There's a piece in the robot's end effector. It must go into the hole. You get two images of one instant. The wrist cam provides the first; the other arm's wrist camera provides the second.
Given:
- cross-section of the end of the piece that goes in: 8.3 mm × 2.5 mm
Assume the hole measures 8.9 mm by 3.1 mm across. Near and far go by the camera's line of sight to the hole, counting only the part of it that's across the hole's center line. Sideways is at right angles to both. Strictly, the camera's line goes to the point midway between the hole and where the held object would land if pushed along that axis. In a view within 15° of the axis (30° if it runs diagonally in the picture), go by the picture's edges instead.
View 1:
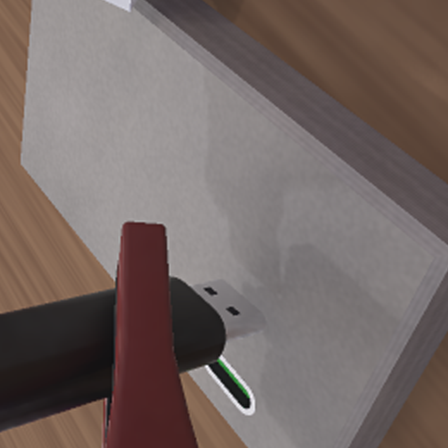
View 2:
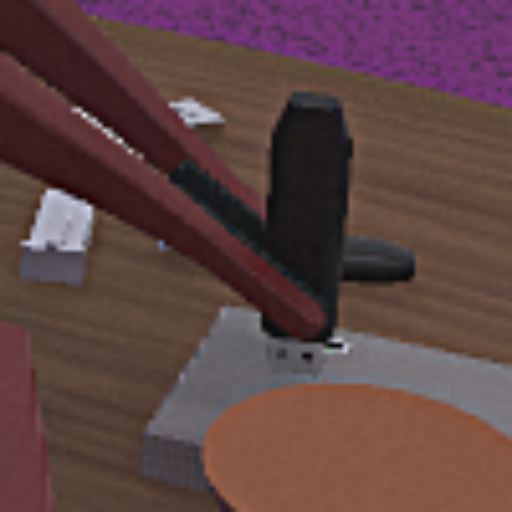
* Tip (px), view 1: [240, 304]
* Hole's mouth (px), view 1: [227, 378]
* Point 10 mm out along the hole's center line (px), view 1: [161, 410]
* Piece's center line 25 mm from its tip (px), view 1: [42, 358]
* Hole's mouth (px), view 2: [316, 342]
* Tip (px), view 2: [294, 368]
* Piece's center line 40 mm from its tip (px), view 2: [312, 128]
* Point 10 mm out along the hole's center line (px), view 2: [323, 283]
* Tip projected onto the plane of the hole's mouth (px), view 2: [292, 385]
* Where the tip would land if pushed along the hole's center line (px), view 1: [259, 296]

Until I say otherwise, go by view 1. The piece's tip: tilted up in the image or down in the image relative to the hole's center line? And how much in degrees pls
Down, 5 deg

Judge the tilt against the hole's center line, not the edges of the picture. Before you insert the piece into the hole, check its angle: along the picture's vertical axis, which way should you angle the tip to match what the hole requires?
Up

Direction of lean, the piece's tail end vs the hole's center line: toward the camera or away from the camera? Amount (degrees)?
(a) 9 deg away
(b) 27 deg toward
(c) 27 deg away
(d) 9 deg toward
d

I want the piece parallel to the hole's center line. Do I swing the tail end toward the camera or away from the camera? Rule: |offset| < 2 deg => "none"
Away

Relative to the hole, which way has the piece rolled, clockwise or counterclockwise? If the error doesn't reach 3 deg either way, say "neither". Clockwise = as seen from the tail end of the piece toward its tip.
Counterclockwise

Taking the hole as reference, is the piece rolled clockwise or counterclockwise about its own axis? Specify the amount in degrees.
Counterclockwise, 7 deg

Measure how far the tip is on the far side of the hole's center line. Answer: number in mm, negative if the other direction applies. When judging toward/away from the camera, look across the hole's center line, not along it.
-13.1
